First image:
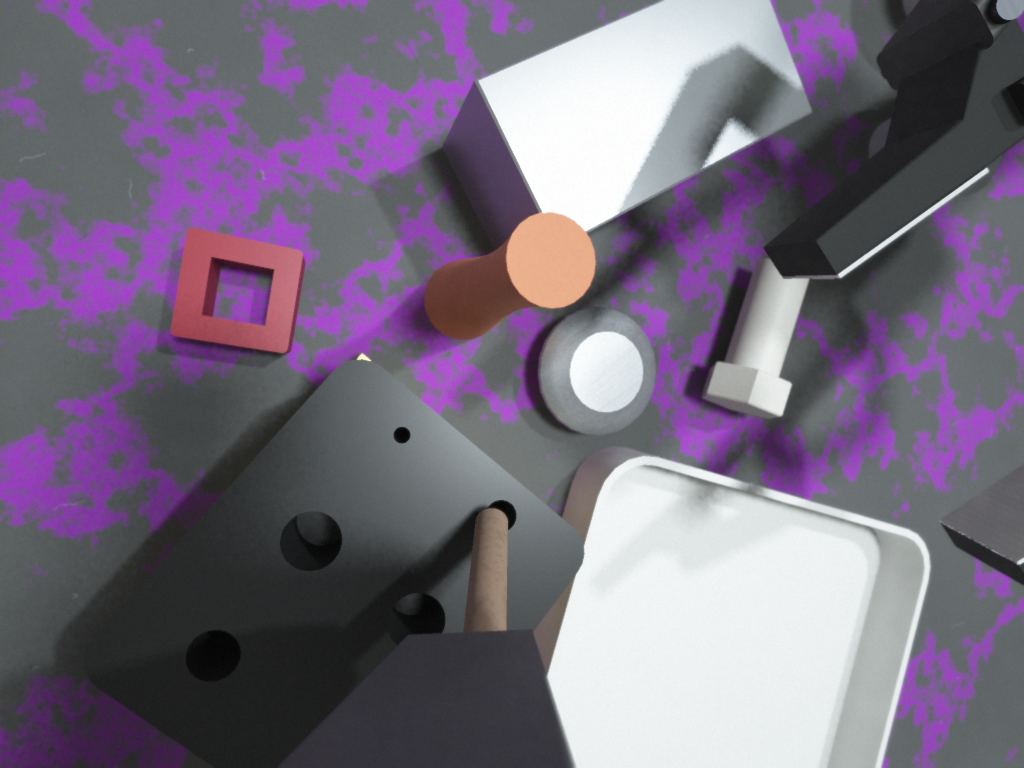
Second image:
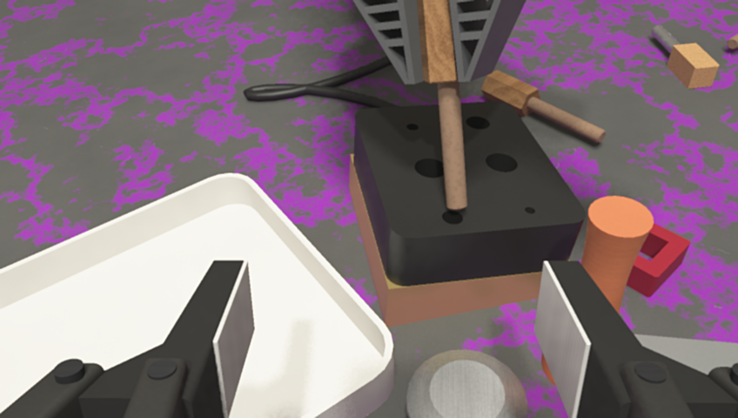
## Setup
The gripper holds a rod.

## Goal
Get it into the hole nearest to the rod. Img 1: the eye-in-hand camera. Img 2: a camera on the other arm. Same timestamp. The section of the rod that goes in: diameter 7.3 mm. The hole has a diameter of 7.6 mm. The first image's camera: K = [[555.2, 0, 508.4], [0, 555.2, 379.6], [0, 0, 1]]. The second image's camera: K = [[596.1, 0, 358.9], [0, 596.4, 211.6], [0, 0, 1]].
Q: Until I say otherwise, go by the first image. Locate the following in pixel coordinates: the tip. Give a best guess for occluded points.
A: [491, 520]
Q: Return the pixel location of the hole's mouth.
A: [500, 516]
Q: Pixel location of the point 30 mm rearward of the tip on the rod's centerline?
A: [485, 617]
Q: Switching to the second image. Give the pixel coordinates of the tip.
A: [457, 207]
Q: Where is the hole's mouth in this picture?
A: [452, 217]
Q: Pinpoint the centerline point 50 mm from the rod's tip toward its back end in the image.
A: [446, 65]
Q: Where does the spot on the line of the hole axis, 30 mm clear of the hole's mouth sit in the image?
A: [465, 148]
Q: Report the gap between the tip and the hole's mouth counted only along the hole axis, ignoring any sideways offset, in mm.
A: 2.8 mm
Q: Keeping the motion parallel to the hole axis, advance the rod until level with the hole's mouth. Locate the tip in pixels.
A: [455, 213]
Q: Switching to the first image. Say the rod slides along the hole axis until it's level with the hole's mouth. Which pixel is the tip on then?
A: [489, 517]
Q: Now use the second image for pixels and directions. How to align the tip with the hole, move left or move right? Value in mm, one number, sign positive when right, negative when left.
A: -0.9
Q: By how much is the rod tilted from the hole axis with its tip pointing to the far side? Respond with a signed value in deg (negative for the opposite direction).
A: -20.3
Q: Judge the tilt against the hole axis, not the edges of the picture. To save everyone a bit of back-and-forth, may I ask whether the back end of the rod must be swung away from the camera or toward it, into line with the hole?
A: Toward
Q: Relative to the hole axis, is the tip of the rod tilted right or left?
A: Right
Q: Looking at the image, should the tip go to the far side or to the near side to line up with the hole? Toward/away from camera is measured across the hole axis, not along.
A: Near side
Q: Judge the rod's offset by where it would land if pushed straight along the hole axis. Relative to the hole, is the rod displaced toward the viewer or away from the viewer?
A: Away from the viewer
